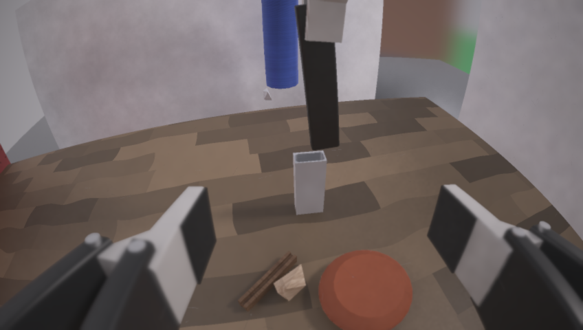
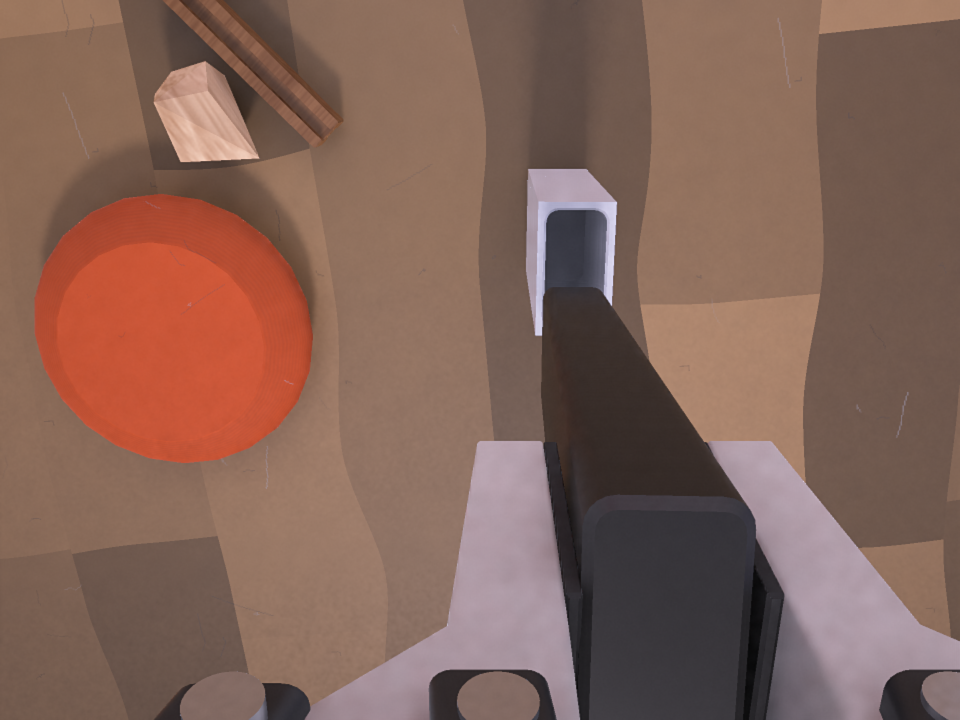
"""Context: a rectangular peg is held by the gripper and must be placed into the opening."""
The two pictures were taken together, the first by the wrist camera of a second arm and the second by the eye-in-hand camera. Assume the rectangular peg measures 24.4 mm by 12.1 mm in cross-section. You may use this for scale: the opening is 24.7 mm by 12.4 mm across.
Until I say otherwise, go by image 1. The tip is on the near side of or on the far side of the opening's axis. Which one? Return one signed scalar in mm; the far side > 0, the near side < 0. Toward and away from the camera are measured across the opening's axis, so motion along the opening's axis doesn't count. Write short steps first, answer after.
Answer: Image 1: tip at (324, 145), opening at (309, 156)
Image 2: tip at (572, 347), opening at (575, 270)
Let g be the gap along the axis, d the offset away from image 1's camera, and s the offset to the right in image 1
s ≈ 13.1 mm
In image 1 it looks 10.1 mm out along the axis: 0.82 g + 0.58 d - 0.02 s = 10.1
In image 2 it looks -6.1 mm across the axis (right is positive): 0.82 d - 0.57 s = -6.1
Solving: g = 11.5 mm, d = 1.7 mm
=> 1.7
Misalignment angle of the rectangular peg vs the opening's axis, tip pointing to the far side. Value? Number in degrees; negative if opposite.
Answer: 3
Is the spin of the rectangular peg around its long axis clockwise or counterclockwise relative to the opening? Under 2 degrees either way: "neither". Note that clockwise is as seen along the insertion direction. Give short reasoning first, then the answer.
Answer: Across its tip, its midline runs from (312, 147) to (337, 143)
Matched to the opening, that would run from (312, 147) to (337, 143)
So it's rolled about 0°
=> neither
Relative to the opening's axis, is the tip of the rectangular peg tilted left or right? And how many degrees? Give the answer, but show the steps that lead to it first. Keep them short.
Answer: Tip at (324, 145)
50 mm back along its center line: (321, 92)
If it were straight, that would be at (327, 91)
The difference has a component of 6.1 px left
At about 1.3 px/mm, that's 6.1 / 1.3 = 4.7 mm
Its tail end leans asin(4.7 / 50) = 5° that way, so its tip points right
=> Right, 5 degrees
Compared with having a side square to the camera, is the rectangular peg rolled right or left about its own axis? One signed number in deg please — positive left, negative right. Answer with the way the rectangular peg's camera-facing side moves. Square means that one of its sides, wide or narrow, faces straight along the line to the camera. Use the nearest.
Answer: -10
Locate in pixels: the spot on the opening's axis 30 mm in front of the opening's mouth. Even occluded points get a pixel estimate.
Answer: (309, 127)
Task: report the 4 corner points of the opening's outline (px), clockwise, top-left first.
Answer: (295, 153), (321, 151), (324, 159), (296, 162)
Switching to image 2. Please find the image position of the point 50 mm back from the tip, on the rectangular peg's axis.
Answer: (591, 413)
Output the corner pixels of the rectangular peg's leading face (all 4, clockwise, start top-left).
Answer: (546, 290), (600, 290), (596, 403), (544, 402)
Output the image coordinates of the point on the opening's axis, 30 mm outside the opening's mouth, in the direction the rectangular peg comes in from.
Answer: (589, 305)
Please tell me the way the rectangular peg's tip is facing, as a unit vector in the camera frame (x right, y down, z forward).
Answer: [0.04, -0.20, 0.98]
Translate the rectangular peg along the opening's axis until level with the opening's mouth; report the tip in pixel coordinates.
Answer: (567, 331)
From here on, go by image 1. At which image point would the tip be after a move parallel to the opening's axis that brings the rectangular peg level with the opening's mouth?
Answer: (324, 156)
